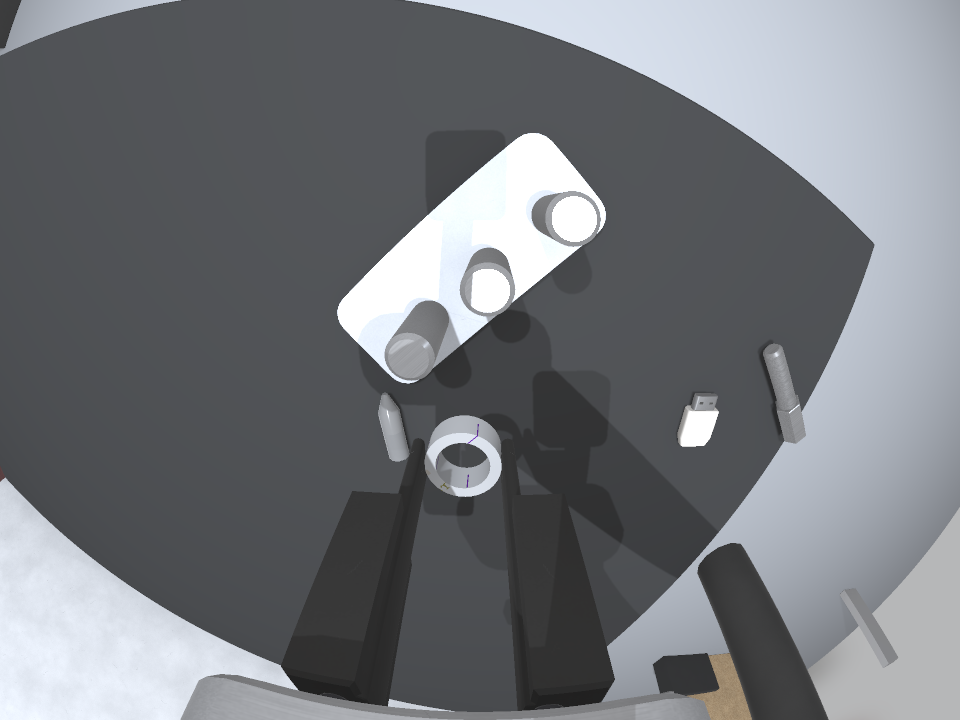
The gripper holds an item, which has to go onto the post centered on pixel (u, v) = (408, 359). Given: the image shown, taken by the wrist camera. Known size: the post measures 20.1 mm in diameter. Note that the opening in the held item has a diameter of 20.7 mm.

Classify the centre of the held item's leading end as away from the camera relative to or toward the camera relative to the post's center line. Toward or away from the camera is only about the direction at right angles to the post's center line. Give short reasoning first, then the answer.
Leading end at (465, 446), post at (408, 359)
Gap along the axis ≈ 4.7 mm
Pushed straight on, it lands at (466, 440)
Its miss has a component of 63.5 px away from the camera
Scale that way ≈ 2.19 px/mm
Offset = 63.5 / 2.19 = 29.0 mm
Answer: away
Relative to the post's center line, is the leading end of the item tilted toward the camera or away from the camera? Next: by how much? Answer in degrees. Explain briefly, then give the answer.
If it were straight, the item would be seen about 35° from end-on
It's seen about 31° from end-on
Its back end leans 35 - 31 = 4° toward the camera, so its leading end points away from the camera
Answer: away, 4°
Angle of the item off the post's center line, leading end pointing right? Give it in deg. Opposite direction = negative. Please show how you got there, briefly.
Leading end at (465, 446)
10 mm back along its center line: (463, 460)
If it were straight, that would be at (463, 461)
The difference has a component of 0.5 px left
At about 2.58 px/mm, that's 0.5 / 2.58 = 0.2 mm
Its back end leans asin(0.2 / 10) = 1° that way, so its leading end points right
Answer: 1
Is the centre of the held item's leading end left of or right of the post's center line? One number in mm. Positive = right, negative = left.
30.7
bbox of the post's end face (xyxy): [388, 339, 428, 378]
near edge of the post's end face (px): (412, 340)
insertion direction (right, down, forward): [0.03, -0.38, 0.93]
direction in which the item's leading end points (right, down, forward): [0.03, -0.31, 0.95]
